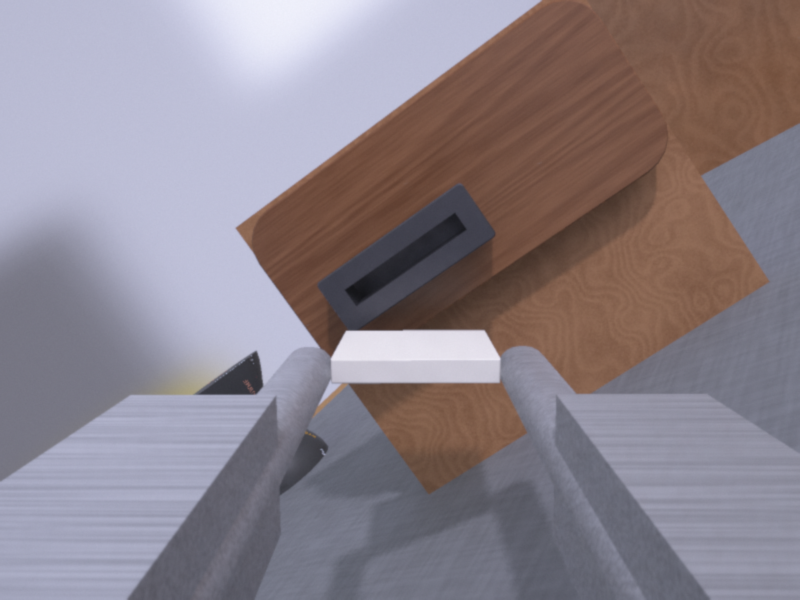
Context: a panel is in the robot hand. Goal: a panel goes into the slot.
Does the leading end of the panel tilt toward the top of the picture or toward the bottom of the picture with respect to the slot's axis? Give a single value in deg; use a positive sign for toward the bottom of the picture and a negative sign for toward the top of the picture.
2

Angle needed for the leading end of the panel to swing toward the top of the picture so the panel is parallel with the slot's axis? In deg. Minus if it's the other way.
2

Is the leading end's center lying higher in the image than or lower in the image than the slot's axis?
Lower

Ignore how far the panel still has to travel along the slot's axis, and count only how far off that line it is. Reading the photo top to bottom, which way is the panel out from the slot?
Toward the bottom

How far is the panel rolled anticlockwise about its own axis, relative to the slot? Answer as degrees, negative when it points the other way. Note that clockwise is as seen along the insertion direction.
-35

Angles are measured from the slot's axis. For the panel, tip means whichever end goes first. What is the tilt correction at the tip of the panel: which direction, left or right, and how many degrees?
Right, 3°

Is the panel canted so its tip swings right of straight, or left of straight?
Left

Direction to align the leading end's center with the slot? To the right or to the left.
Left

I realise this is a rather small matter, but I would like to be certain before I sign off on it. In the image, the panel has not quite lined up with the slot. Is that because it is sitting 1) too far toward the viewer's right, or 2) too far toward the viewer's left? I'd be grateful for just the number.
1
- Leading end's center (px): (415, 340)
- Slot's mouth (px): (404, 260)
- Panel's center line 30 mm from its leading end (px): (415, 365)
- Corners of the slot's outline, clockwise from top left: (344, 289), (455, 212), (467, 229), (356, 306)
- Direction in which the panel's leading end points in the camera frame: [0.03, -0.13, 0.99]
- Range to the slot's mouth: 19.5 cm

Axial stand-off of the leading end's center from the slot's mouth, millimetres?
Can't tell exactly from nearly end-on: probably 0 to 12 mm. A look from the side would help.
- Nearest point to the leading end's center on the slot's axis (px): (402, 263)
